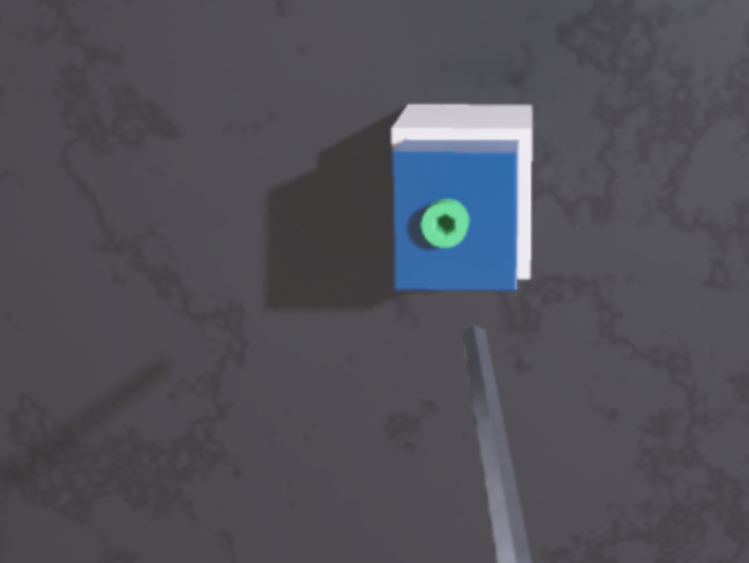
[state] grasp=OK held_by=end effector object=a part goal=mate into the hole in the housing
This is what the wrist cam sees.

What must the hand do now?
Tilt the part's back end 11 deg left and 4 deg towards the camera, pivoting on its tip. Roll it 2 deg clockwise, as seen from its back end. Move the part 8.6 mm left and 3.2 mm towards the camera. Then push it straight in.
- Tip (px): (474, 335)
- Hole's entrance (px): (444, 225)
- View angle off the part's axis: 29 deg
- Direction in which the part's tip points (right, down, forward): [-0.17, -0.28, 0.94]
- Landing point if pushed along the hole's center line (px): (489, 258)
